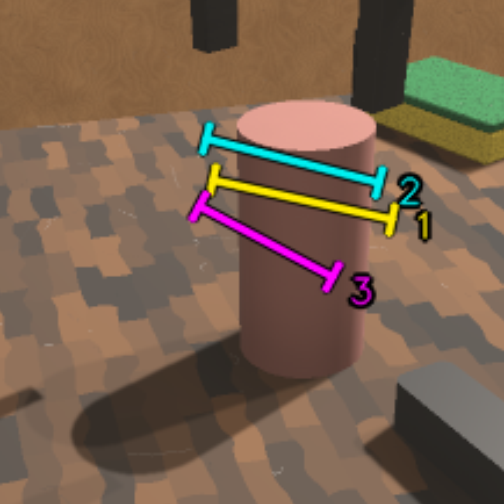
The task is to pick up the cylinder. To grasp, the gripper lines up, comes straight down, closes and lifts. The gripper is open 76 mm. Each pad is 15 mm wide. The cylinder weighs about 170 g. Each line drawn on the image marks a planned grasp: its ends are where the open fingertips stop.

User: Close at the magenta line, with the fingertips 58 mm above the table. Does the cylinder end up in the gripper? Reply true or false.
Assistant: false
